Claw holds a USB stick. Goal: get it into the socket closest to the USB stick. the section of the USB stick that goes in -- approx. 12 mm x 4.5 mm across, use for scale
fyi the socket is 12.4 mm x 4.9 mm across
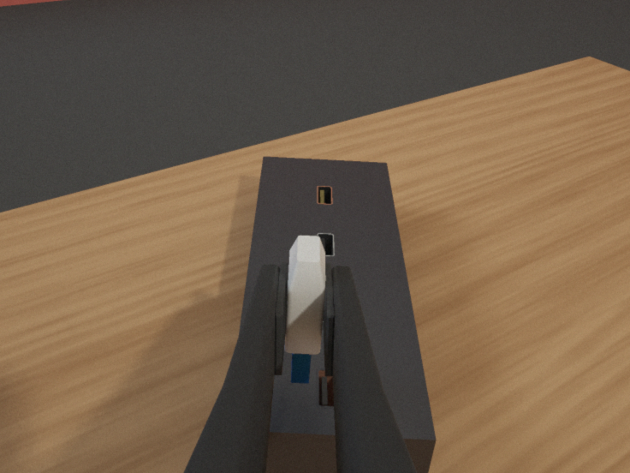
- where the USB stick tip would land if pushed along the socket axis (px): (298, 386)
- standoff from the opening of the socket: 7 mm
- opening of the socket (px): (328, 388)

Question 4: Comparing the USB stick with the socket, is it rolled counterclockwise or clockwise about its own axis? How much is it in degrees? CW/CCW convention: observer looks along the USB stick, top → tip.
0°
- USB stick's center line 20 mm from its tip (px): (304, 306)
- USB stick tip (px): (300, 366)
